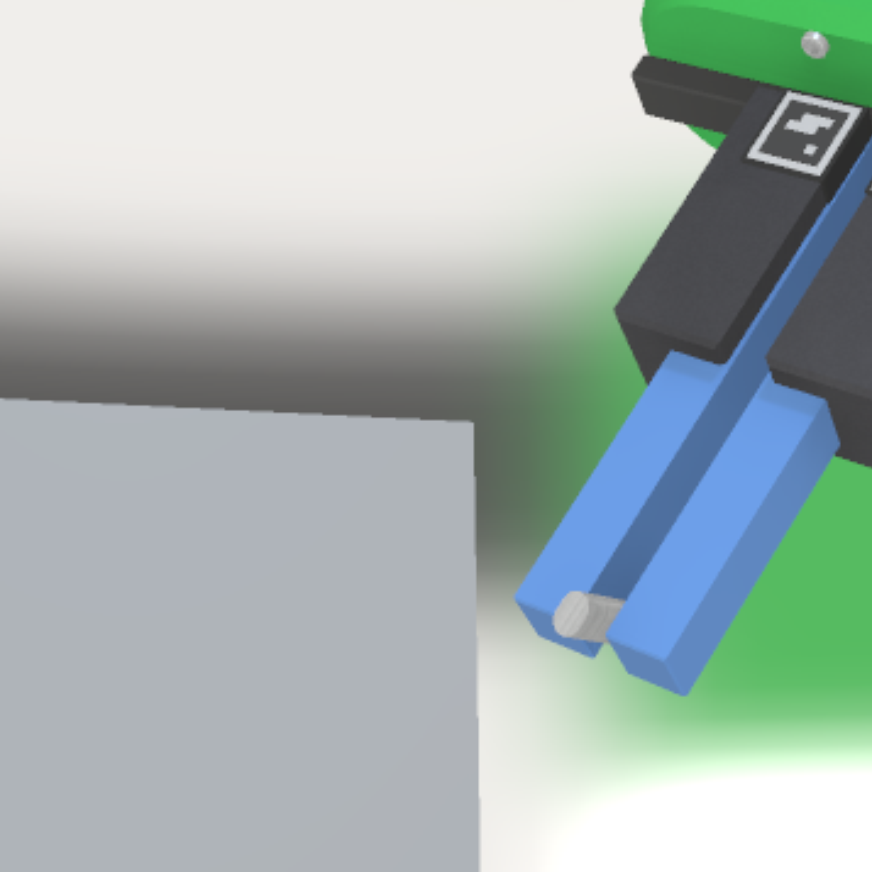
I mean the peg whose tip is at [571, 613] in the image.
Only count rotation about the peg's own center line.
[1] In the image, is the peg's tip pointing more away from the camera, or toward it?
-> Toward
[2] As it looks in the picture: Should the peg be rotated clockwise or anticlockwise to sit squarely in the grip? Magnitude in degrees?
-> Anticlockwise, 18°
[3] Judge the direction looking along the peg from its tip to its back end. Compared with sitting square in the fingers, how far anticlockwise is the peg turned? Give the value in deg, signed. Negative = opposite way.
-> -18
